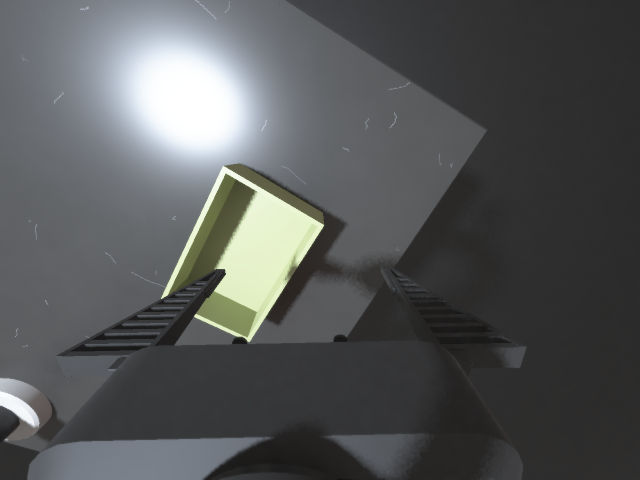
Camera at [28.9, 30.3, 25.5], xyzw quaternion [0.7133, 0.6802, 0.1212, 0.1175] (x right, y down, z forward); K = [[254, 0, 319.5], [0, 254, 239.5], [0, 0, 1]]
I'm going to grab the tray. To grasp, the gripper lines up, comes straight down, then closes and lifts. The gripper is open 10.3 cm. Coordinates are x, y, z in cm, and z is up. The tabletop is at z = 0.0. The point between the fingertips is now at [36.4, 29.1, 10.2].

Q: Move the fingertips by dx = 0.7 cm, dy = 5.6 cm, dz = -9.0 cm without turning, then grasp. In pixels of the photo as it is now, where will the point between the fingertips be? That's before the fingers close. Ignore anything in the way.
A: [363, 234]

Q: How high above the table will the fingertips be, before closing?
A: 1.2 cm

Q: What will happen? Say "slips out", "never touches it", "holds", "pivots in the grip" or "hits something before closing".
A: hits something before closing
